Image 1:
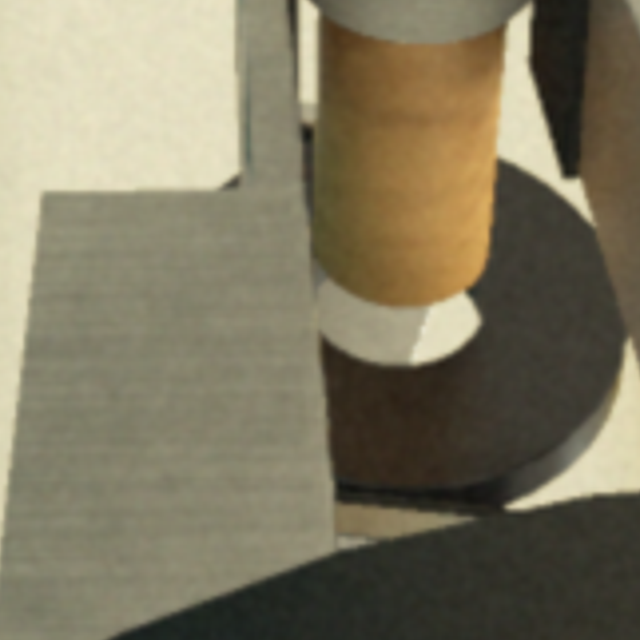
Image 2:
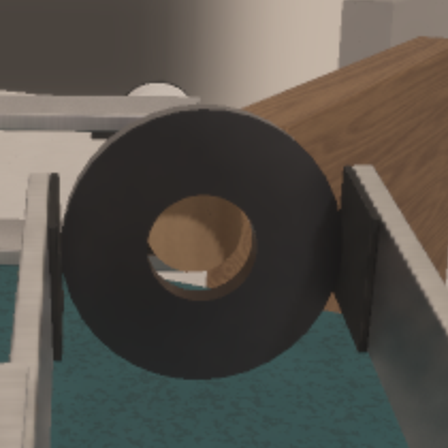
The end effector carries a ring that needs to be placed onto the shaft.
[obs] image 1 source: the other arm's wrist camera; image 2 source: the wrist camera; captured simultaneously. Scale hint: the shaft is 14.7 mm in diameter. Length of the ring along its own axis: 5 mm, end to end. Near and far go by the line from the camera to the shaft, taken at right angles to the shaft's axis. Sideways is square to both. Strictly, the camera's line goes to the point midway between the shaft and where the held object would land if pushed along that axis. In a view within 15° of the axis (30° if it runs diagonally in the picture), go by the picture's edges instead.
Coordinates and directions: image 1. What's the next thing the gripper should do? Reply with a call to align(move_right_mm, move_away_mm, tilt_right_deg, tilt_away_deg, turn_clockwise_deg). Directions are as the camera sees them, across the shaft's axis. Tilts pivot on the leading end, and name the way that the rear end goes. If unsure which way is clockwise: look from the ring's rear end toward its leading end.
align(0.3, 0.0, 0, 0, 0)
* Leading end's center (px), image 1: [393, 292]
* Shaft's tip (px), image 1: [399, 241]
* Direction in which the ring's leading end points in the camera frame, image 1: [-0.02, -0.81, -0.59]
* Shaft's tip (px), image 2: [194, 226]
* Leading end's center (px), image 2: [198, 239]
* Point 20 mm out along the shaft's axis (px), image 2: [209, 266]
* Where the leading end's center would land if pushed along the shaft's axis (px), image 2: [194, 227]
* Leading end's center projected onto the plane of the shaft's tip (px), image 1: [396, 241]
